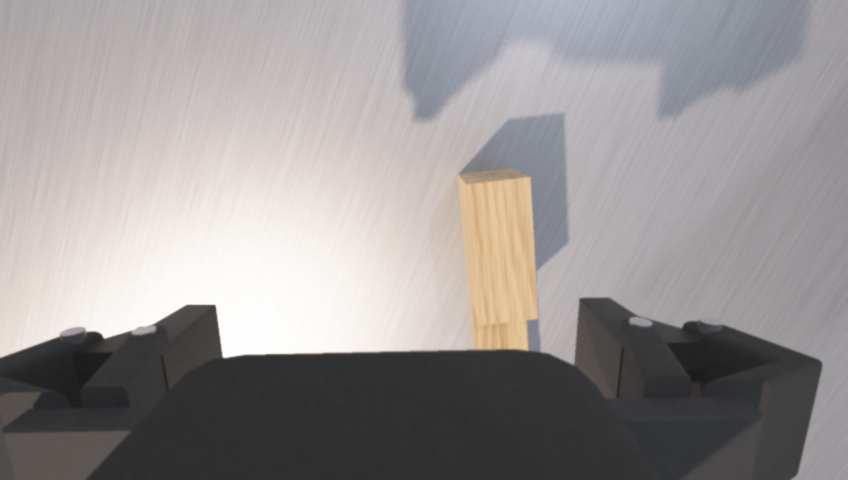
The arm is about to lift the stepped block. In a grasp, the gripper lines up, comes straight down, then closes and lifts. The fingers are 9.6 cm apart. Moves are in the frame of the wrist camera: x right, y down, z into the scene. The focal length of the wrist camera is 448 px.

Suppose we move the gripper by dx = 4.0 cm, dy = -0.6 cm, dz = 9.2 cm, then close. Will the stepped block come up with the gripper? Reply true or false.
true

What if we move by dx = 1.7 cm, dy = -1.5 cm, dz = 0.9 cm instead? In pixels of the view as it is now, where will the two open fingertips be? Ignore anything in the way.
(294, 284) and (623, 279)

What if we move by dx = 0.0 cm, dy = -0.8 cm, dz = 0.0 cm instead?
(221, 313) and (576, 308)

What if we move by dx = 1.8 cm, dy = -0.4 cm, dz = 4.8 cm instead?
(327, 302) and (582, 298)

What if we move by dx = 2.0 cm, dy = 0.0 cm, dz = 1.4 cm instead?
(310, 332) and (627, 326)

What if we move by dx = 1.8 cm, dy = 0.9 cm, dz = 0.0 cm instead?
(289, 376) and (643, 369)

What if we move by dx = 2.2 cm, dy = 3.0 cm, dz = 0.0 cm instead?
(303, 452) and (657, 446)

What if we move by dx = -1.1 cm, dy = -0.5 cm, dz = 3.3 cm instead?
(232, 306) and (511, 301)
